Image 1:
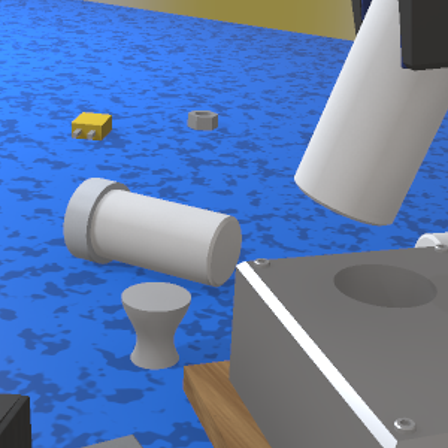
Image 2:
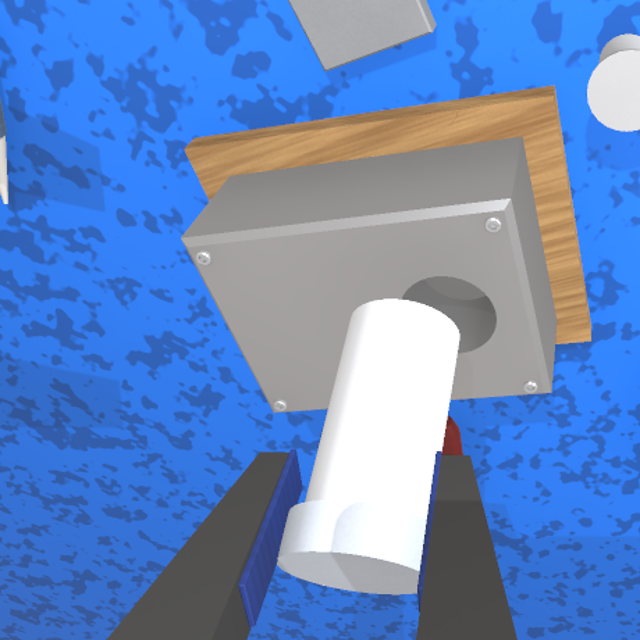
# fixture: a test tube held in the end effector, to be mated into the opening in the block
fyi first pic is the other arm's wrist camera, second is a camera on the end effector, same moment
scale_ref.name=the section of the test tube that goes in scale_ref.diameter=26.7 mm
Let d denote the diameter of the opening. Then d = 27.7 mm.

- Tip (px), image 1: x=342, y=202
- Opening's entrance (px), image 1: x=385, y=284
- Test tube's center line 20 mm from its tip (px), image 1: x=376, y=128
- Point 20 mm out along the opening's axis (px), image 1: x=394, y=214
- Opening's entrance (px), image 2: x=447, y=316
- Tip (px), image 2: x=406, y=326
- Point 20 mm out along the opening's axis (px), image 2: x=436, y=363
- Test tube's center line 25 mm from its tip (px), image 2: x=387, y=419
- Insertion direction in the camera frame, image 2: [0.09, -0.64, 0.76]
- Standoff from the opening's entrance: 25.0 mm
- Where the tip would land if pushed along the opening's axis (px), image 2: x=424, y=269
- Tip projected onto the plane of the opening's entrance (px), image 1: x=332, y=294
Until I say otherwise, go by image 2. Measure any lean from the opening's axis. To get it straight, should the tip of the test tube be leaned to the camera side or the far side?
Lean it 18.3° to the far side.
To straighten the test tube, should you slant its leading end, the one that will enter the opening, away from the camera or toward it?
away
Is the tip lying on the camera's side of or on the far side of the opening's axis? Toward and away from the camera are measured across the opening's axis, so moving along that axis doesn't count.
Camera's side
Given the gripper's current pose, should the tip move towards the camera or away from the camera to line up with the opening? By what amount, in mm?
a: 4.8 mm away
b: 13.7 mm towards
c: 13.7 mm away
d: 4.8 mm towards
c
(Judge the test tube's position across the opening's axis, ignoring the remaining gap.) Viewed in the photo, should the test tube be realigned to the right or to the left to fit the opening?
Right
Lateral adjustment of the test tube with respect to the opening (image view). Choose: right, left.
Right
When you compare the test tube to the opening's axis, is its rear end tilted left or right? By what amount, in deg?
4.4° right
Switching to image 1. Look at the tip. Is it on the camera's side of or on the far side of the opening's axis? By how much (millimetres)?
10.1 mm to the camera's side
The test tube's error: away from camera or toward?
Toward the camera.
